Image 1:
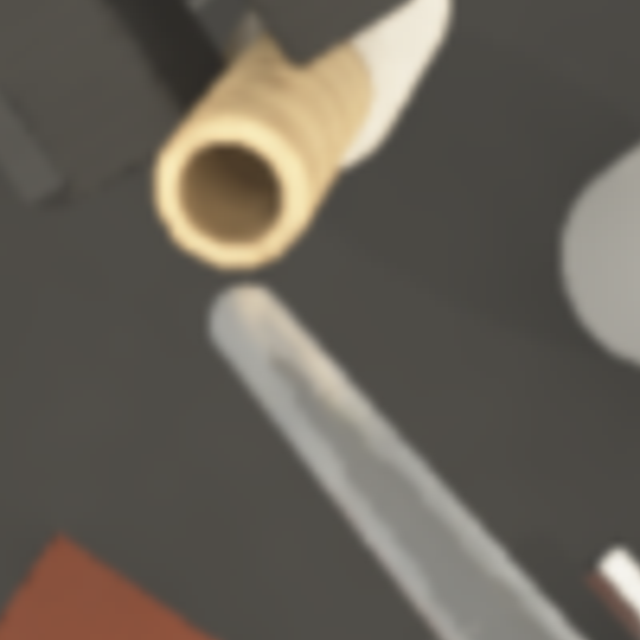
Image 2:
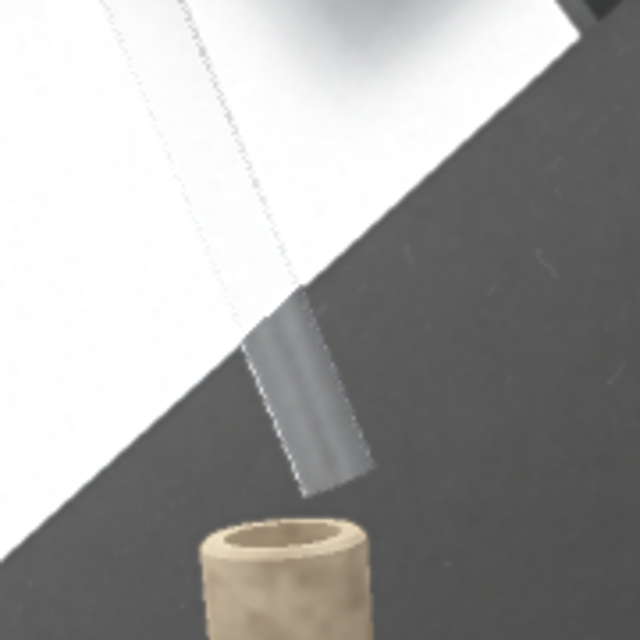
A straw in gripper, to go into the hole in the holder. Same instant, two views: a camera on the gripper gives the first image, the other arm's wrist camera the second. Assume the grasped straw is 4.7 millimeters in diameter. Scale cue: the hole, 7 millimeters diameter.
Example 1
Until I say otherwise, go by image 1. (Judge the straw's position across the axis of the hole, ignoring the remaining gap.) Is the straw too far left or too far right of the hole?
right
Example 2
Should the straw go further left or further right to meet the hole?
left
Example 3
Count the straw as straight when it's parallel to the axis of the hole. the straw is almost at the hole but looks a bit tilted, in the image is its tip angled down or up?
its tip is angled down.
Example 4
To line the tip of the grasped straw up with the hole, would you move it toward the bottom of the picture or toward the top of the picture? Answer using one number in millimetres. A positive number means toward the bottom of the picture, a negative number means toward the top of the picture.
-8
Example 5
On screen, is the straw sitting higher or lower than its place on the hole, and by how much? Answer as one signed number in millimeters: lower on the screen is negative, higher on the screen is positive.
-8 mm
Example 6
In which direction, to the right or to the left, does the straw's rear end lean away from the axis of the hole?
Right
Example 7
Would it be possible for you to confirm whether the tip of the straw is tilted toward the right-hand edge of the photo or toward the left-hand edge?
It is tilted toward the left-hand edge.
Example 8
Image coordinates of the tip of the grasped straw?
[247, 322]
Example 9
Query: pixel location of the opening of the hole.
[230, 193]
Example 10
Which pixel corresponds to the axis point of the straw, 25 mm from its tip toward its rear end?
[315, 404]
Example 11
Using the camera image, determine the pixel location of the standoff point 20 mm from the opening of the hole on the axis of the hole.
[170, 278]
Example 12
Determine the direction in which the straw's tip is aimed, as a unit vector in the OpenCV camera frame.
[-0.33, -0.33, 0.89]
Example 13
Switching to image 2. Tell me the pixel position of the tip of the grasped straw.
[339, 481]
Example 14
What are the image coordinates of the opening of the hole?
[282, 534]
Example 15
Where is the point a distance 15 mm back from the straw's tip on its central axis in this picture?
[243, 246]
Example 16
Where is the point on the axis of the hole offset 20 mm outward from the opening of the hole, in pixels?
[253, 171]
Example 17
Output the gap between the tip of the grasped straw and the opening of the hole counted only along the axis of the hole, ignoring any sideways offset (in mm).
2
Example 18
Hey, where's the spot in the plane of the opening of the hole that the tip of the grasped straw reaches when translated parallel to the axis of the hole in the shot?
[341, 506]
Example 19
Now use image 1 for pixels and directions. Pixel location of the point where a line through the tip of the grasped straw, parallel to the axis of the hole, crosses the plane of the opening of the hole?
[251, 316]
